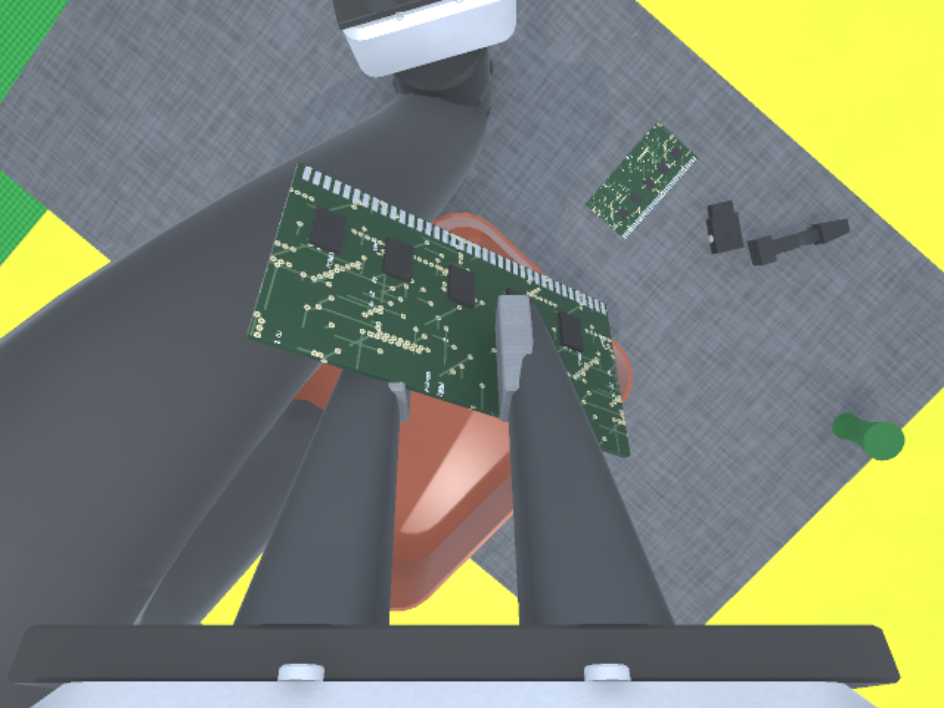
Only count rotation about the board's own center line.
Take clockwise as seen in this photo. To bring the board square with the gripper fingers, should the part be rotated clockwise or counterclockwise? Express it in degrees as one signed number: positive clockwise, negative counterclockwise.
-31
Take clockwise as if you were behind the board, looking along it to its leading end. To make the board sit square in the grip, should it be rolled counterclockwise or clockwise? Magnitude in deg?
31° counterclockwise
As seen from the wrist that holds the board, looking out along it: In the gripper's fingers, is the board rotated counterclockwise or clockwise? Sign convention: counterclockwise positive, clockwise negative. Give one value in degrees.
-31
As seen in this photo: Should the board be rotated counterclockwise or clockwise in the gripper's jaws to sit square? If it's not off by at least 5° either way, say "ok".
Counterclockwise
